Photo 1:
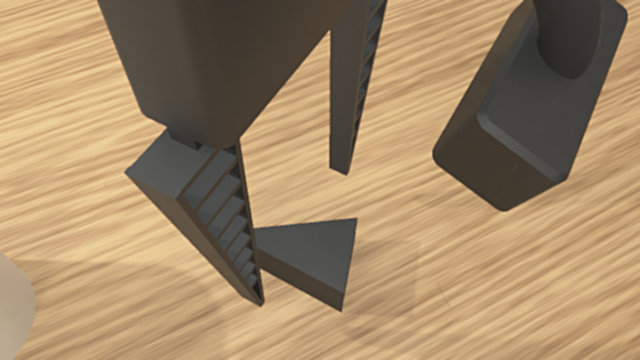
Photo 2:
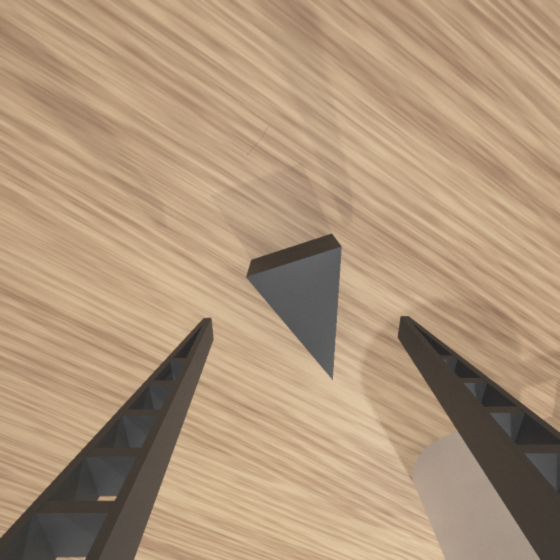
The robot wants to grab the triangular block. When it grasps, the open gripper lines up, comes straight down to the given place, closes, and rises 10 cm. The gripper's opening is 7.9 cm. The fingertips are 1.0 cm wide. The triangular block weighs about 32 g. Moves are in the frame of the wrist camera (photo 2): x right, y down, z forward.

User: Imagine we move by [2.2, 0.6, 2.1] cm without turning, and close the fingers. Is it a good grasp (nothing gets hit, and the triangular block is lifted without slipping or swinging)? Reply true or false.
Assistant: true

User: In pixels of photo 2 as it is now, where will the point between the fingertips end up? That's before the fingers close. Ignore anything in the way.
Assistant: [347, 333]
